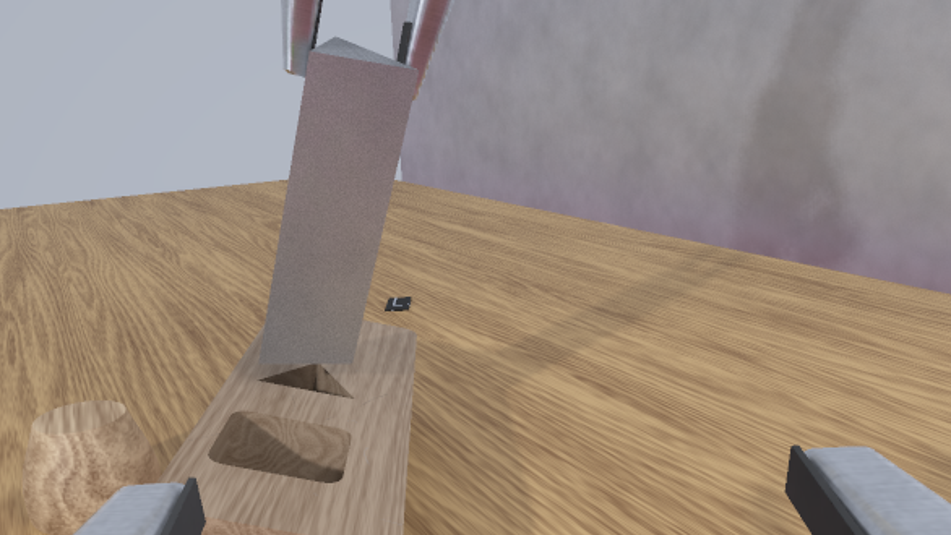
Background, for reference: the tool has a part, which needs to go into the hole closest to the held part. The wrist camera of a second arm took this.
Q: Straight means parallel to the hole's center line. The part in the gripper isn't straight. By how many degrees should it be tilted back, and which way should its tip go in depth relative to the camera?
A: 10°, tip toward the camera
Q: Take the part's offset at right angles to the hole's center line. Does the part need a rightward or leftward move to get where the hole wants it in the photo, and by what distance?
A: Rightward, 5.7 mm
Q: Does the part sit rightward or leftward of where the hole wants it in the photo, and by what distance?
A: Leftward, 5.7 mm
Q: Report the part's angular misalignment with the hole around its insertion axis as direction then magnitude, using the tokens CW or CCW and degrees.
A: CCW 26
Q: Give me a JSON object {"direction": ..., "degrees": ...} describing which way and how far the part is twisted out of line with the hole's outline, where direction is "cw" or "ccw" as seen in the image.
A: {"direction": "ccw", "degrees": 26}
